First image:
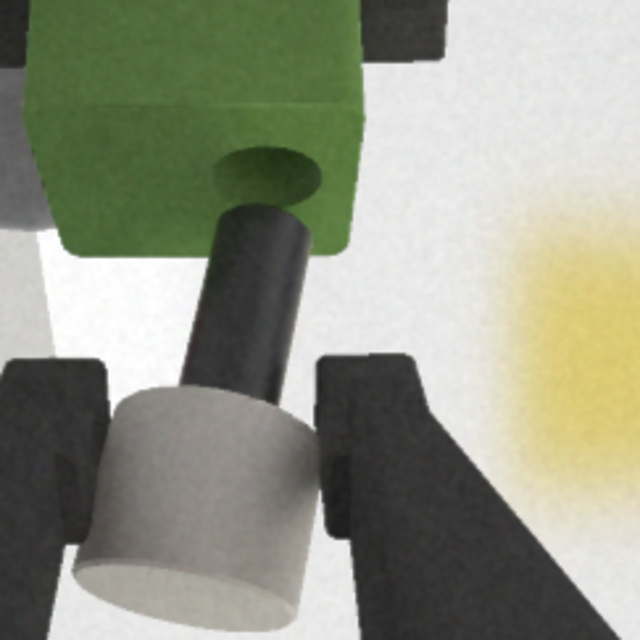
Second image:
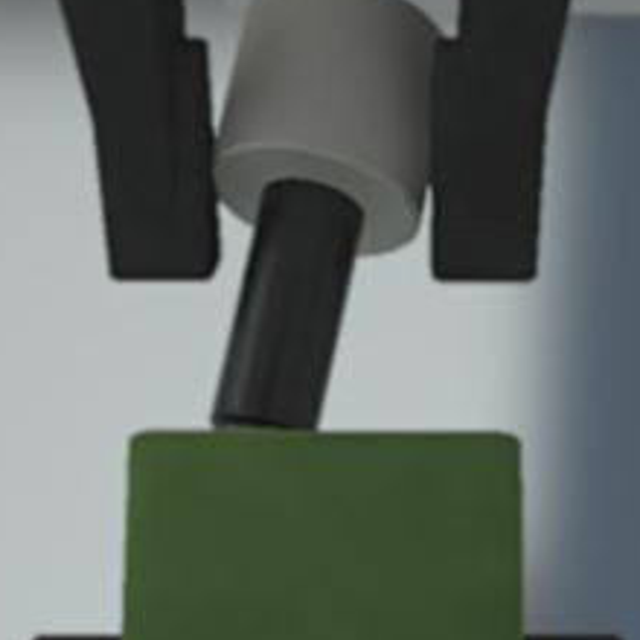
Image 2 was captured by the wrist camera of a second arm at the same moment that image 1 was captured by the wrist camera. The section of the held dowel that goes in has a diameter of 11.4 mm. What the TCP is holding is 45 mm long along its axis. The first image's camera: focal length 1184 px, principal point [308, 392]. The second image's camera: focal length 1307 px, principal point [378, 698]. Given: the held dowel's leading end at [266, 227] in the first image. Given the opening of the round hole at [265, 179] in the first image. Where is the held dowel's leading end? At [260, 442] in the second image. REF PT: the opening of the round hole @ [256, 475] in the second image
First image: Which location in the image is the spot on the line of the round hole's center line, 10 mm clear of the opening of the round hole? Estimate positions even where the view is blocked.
[266, 255]
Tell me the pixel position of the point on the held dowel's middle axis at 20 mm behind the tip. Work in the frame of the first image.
[232, 379]
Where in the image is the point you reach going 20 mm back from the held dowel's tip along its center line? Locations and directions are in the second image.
[301, 262]
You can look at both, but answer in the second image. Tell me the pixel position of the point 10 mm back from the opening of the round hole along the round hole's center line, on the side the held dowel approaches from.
[258, 380]
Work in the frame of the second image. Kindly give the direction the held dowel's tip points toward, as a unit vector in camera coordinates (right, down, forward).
[-0.21, 0.97, -0.10]
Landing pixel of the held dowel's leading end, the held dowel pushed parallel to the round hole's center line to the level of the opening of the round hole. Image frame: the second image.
[259, 484]
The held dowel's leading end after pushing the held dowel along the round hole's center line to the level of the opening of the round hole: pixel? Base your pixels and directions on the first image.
[265, 193]
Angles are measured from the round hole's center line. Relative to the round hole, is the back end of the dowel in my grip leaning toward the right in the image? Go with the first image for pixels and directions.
No
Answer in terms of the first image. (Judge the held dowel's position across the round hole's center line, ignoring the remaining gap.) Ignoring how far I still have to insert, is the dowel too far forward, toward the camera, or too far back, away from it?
It's too far back.
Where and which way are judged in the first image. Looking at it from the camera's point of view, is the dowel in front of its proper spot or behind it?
behind
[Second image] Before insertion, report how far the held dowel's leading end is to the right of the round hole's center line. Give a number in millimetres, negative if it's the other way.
+0.3
